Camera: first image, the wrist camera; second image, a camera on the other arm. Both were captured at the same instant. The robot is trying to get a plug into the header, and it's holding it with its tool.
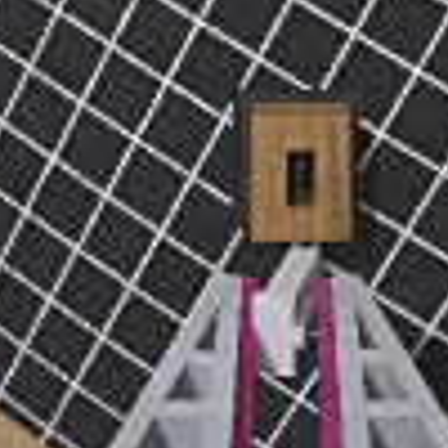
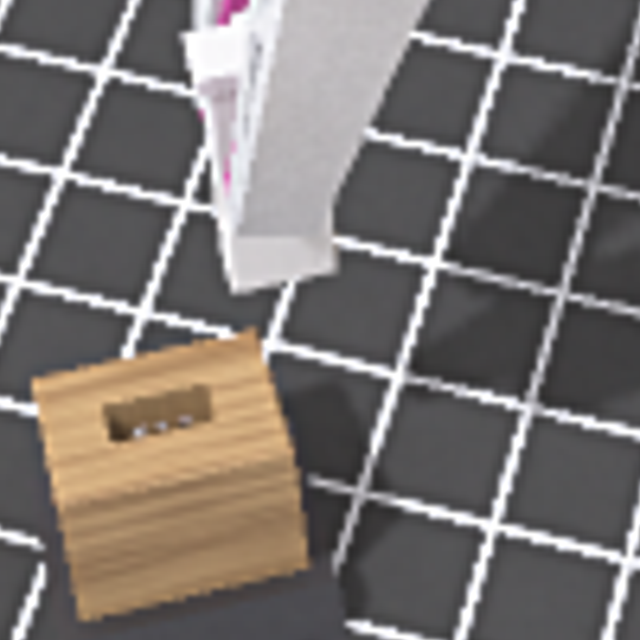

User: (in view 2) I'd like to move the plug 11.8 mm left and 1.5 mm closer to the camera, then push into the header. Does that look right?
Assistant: No. Swing the plug's rear end 9° farther from the camera, pivoting on its tip. Then make that move, and guide it straight in.
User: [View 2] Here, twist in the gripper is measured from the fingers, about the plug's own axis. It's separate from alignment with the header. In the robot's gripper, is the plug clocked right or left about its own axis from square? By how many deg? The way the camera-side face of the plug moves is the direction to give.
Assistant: 0°
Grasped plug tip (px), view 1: (306, 276)
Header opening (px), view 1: (301, 179)
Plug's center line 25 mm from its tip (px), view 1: (277, 330)
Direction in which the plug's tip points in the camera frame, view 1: [0.21, -0.01, 0.98]
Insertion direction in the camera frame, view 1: [0.05, -0.01, 1.00]
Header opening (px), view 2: (160, 412)
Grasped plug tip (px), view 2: (280, 263)
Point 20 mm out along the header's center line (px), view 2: (130, 240)
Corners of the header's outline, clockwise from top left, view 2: (102, 405), (208, 381), (218, 420), (111, 444)
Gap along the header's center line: 13.4 mm
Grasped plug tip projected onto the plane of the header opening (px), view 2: (295, 377)
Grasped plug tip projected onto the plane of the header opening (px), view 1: (304, 253)
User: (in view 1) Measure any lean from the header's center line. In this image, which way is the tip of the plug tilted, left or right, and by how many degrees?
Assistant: Right, 9 degrees
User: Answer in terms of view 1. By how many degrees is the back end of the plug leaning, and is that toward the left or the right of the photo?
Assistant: 9°, toward the left.
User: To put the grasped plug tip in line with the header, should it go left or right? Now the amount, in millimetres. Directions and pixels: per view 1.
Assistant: Left, 0.7 mm
